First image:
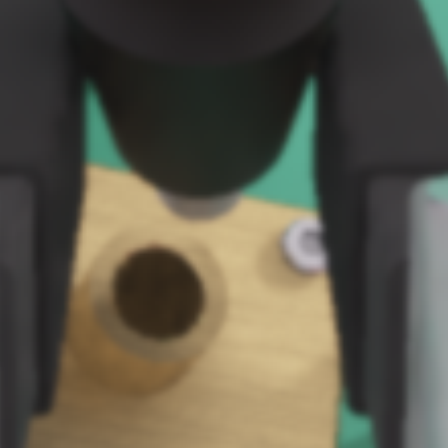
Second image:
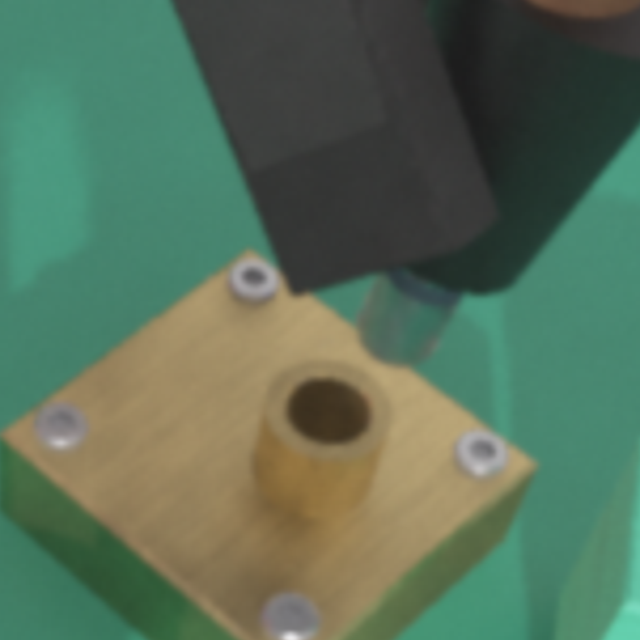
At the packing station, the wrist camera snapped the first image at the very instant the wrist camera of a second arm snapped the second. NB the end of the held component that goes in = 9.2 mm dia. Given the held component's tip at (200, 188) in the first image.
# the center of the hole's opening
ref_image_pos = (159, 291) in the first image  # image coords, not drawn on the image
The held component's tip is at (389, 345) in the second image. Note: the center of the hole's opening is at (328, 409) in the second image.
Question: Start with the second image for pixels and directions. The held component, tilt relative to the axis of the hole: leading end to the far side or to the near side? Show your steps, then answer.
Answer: Leading end at (389, 345)
30 mm back along its center line: (509, 116)
If it were straight, that would be at (449, 140)
The difference has a component of 46.5 px to the far side
At about 7.11 px/mm, that's 46.5 / 7.11 = 6.5 mm
Its top leans asin(6.5 / 30) = 13° that way, so its leading end points to the near side
=> Near side
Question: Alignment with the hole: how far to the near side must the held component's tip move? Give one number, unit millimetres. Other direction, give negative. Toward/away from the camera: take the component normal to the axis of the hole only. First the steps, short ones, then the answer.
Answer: The second image: leading end at (389, 345), hole at (328, 409)
The first image: leading end at (200, 188), hole at (159, 291)
Let g be the gap along the axis, d the offset away from the second image's camera, and s the offset to the right in the second image
s ≈ 4.7 mm
In the second image it looks 8.4 mm out along the axis: 0.64 g + 0.77 d - 0.01 s = 8.4
In the first image it looks 10.6 mm out along the axis: 0.42 g - 0.76 d + 0.5 s = 10.6
Solving: g = 15.8 mm, d = -2.1 mm
=> -2.1
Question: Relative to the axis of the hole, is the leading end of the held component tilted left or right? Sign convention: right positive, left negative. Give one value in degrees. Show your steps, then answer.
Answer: Leading end at (389, 345)
30 mm back along its center line: (509, 116)
If it were straight, that would be at (449, 140)
The difference has a component of 52.2 px right
At about 10.41 px/mm, that's 52.2 / 10.41 = 5.0 mm
Its top leans asin(5.0 / 30) = 10° that way, so its leading end points left
=> -10
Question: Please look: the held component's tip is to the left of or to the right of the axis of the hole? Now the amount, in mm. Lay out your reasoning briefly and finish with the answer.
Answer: Leading end at (389, 345), hole at (328, 409)
Gap along the axis ≈ 15.8 mm
Pushed straight in, it lands at (363, 432)
Its miss has a component of 40.2 px right
Scale that way ≈ 8.5 px/mm
Offset = 40.2 / 8.5 = 4.7 mm
=> Right, 4.7 mm
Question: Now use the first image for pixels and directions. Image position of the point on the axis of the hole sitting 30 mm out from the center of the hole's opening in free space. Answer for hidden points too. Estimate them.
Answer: (239, 180)
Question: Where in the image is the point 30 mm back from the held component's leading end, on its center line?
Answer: (200, 29)
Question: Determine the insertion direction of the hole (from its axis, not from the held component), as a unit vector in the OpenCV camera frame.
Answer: [-0.27, 0.52, 0.81]
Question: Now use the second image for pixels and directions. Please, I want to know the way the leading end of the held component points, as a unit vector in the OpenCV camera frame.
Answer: [-0.26, 0.63, 0.73]
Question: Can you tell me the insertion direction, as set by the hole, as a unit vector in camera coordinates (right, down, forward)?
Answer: [-0.04, 0.52, 0.85]
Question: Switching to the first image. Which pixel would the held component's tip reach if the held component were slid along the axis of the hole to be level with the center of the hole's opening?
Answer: (161, 245)
